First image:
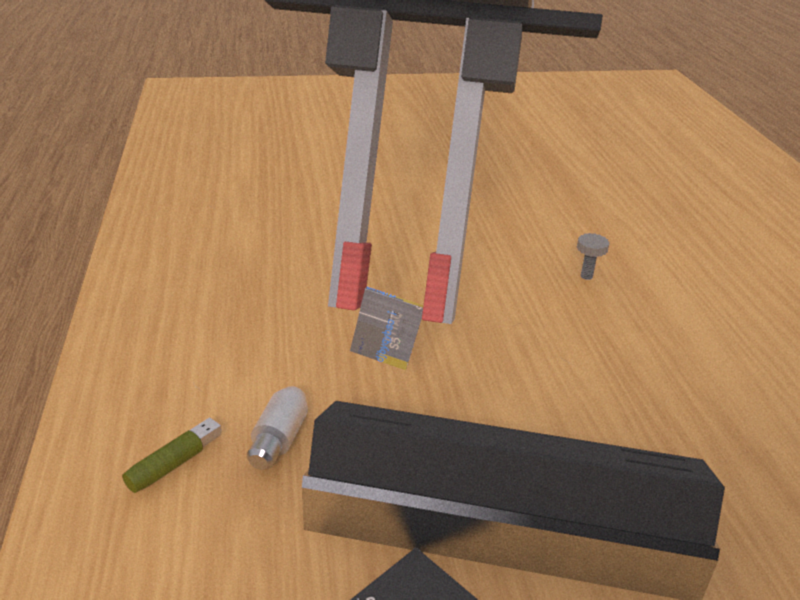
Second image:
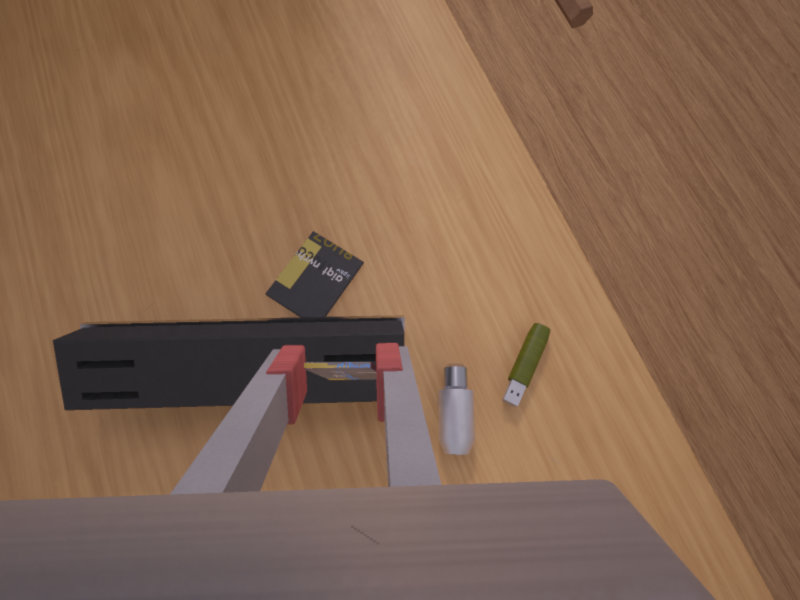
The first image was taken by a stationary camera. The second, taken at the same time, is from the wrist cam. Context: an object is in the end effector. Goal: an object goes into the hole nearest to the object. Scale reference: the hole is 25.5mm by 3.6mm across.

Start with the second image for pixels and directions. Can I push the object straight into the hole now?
Not yet. Swing the object's rear end 14.7° to the right and 26.6° further from the camera, pivoting on its leading end. Move the object 3.8 mm to the left. Then push it straight in.
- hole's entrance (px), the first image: (379, 420)
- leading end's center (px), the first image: (378, 359)
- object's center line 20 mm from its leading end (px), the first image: (388, 321)
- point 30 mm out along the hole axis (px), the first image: (388, 348)
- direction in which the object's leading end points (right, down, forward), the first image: [-0.22, 0.79, 0.58]
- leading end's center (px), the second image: (358, 377)
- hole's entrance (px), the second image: (351, 358)
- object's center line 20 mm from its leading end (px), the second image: (345, 370)
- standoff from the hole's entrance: 24.7 mm
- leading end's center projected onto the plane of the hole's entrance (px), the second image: (359, 358)
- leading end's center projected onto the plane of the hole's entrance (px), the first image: (370, 418)
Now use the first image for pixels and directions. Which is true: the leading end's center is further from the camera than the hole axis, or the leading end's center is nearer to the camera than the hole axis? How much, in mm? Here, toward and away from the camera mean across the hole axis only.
0.6 mm further
